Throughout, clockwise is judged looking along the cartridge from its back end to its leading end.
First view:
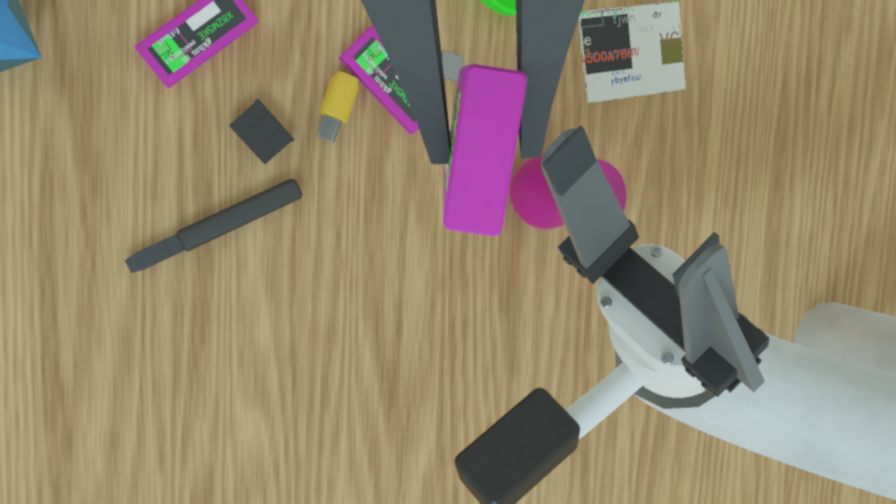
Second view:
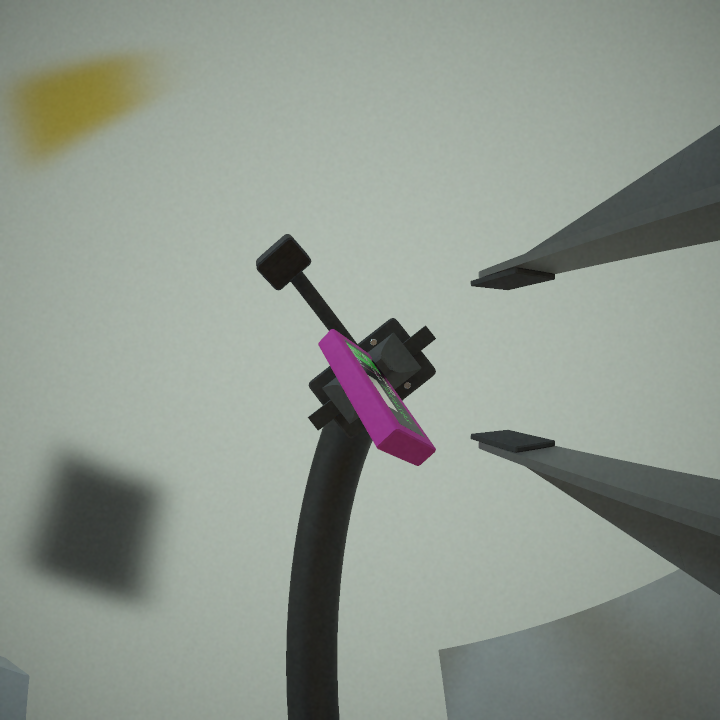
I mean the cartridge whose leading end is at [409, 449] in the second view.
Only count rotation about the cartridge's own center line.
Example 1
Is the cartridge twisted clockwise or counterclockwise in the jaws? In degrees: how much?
13 degrees clockwise
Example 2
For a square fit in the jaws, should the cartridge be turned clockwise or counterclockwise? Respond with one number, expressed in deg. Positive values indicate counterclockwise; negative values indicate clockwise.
13
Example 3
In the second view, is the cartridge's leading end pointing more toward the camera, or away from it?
toward
